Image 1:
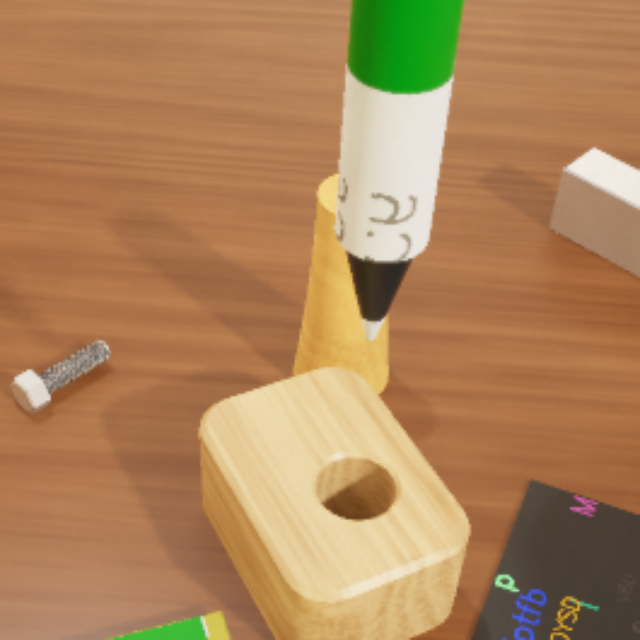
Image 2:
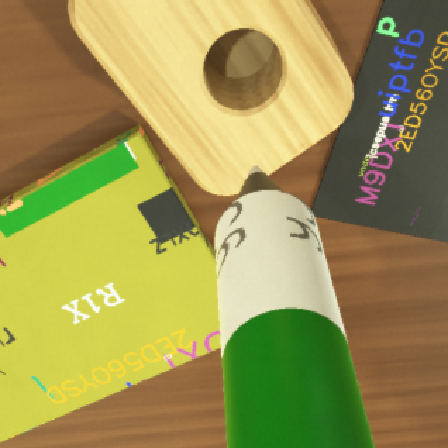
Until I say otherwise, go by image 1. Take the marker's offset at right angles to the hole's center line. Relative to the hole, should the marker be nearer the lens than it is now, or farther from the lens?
Farther
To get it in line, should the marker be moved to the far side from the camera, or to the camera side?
To the far side from the camera, 2.0 mm.
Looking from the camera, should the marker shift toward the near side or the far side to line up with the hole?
Far side
